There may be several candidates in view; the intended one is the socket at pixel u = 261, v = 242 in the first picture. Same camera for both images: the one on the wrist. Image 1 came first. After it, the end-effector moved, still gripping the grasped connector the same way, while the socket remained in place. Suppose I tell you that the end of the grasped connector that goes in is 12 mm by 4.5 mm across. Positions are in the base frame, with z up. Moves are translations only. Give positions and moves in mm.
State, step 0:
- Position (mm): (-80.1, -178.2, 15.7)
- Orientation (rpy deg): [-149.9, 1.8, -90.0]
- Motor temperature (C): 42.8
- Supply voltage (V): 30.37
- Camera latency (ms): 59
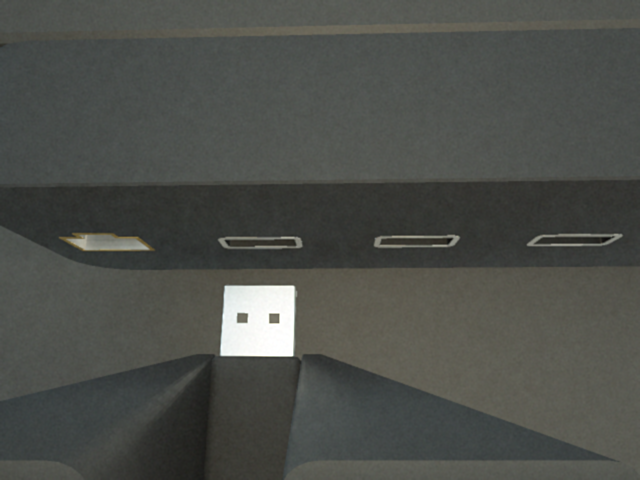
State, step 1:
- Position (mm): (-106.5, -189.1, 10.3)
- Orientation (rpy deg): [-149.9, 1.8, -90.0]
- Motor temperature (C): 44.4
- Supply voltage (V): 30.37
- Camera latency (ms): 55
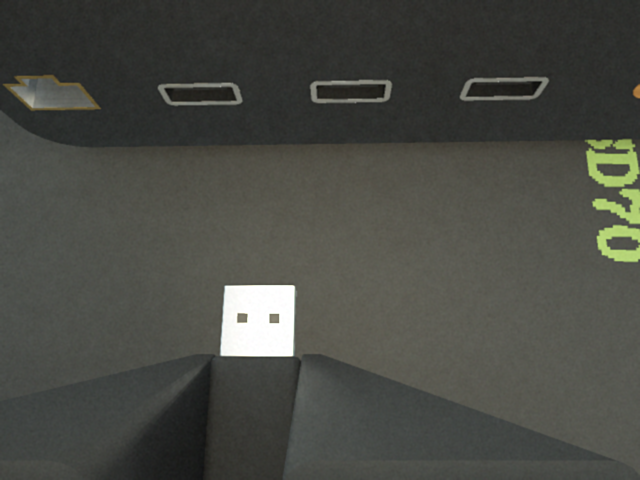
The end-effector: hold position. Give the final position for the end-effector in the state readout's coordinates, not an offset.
(-106.5, -189.1, 10.3)
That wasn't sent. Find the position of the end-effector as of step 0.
(-80.1, -178.2, 15.7)
